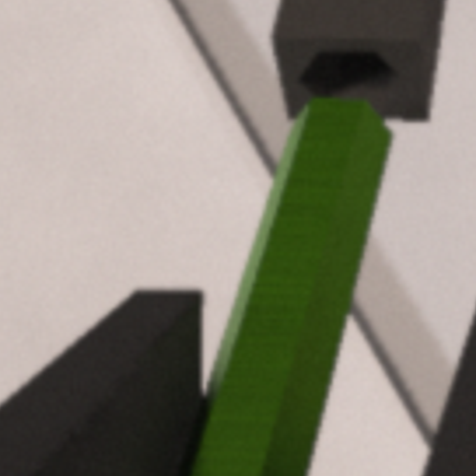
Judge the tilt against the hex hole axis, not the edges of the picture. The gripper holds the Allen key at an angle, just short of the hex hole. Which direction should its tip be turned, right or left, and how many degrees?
Left, 4 degrees

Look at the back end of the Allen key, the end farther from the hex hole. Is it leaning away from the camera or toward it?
Toward it
